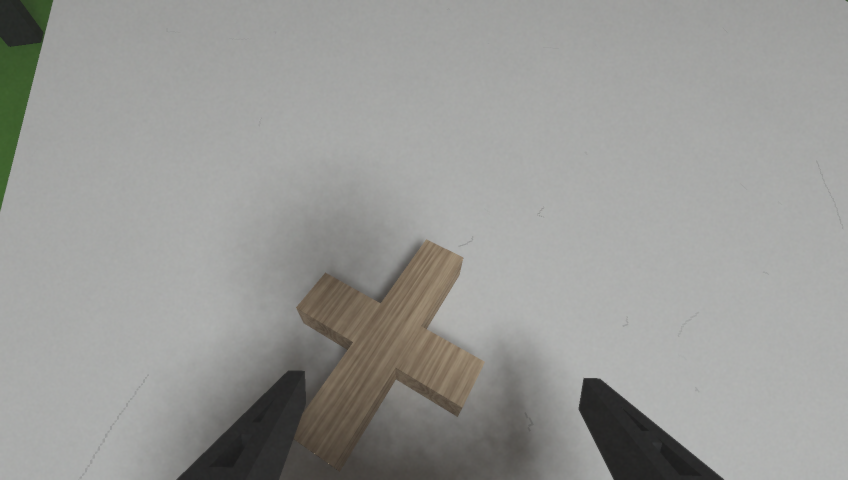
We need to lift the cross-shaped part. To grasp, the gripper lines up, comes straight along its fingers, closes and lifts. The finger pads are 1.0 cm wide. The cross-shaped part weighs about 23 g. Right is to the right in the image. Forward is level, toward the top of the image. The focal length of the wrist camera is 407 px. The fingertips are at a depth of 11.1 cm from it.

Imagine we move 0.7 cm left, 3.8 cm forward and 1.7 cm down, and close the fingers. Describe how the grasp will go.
The fingers miss it, and close on air.
